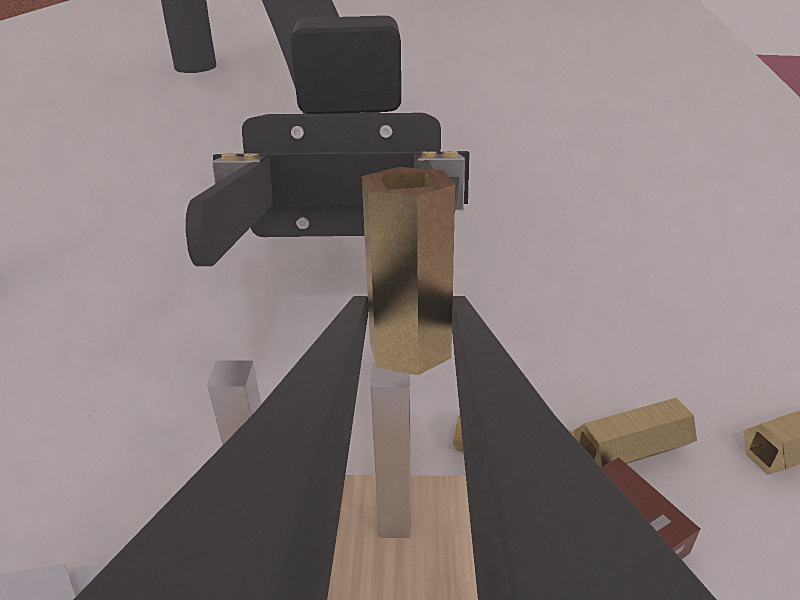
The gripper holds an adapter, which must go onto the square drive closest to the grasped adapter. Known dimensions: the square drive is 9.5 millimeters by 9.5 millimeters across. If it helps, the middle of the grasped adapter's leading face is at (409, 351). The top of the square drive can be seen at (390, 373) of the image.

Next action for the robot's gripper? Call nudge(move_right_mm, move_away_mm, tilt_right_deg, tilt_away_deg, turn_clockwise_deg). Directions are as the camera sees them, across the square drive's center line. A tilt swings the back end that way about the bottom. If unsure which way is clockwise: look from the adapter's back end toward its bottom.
nudge(-4.7, 4.0, 0, -7, 11)
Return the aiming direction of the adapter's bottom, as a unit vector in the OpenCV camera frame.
[0.02, 0.88, 0.47]
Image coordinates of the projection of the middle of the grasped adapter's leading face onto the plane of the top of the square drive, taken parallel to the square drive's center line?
(410, 384)
